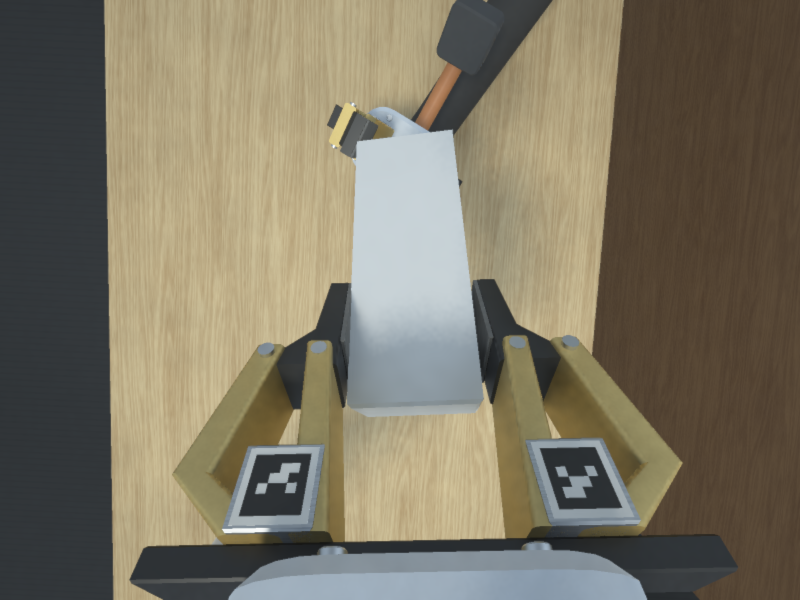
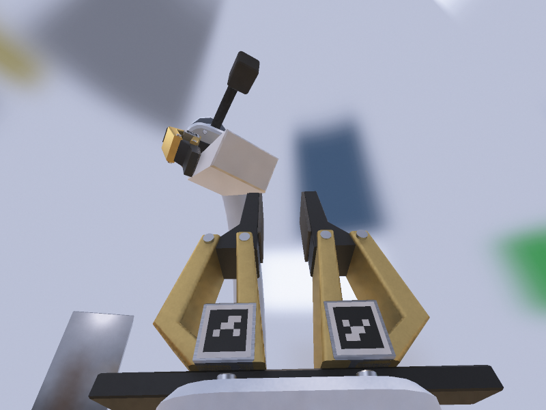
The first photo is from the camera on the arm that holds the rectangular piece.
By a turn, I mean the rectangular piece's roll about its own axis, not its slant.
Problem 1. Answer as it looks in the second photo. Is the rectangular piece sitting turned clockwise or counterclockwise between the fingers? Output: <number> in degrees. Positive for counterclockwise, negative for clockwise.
-7
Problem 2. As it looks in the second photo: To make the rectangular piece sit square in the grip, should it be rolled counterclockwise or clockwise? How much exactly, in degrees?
Counterclockwise, 7 deg
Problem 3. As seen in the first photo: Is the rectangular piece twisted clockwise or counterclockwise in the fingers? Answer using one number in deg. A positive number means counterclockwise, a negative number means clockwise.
7
